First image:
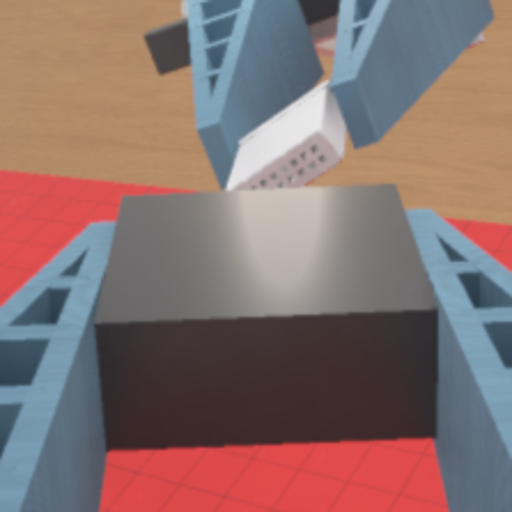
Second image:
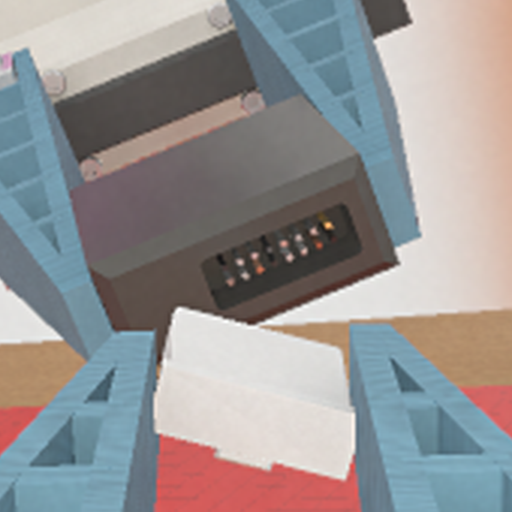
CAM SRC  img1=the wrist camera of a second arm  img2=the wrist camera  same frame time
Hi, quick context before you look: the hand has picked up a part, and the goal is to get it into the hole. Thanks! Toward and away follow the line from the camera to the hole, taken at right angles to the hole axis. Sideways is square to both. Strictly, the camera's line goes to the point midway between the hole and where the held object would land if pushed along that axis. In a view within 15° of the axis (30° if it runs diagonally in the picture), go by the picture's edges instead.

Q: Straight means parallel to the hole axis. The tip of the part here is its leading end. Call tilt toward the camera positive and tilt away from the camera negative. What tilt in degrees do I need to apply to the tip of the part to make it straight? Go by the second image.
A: +5°
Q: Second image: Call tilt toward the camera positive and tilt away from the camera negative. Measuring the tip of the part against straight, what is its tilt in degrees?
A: -5°
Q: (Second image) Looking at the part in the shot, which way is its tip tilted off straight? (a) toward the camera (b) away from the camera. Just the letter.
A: b
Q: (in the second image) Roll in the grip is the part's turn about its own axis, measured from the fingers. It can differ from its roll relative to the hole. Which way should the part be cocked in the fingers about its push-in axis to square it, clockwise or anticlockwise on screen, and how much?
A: anticlockwise, 17°
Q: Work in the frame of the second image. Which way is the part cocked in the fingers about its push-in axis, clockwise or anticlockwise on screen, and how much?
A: clockwise, 17°
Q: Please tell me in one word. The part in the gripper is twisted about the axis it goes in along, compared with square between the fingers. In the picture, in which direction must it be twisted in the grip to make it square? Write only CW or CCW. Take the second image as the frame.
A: CCW
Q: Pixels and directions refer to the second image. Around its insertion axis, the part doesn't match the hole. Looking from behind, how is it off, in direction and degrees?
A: Clockwise by 36°
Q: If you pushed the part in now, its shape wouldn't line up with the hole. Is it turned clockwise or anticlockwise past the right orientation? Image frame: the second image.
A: It's turned clockwise past it.
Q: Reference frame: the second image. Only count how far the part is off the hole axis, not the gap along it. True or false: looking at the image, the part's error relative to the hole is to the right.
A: False
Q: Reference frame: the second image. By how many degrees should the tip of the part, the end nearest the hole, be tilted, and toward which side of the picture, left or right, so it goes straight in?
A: 7° to the left
